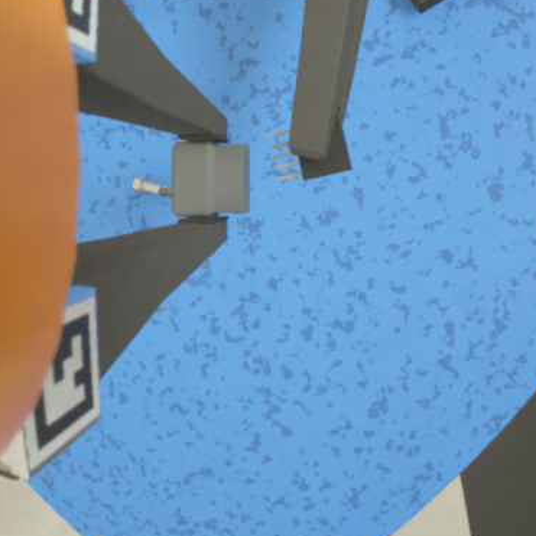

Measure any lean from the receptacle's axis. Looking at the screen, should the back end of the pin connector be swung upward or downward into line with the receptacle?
downward
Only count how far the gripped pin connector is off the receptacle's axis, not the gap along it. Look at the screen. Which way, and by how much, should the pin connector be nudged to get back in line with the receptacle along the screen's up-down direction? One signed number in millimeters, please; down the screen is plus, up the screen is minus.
+6.5 mm
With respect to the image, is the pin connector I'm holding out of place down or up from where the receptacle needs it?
up
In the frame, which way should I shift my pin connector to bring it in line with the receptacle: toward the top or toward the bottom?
bottom
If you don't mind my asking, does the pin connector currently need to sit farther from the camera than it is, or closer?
closer
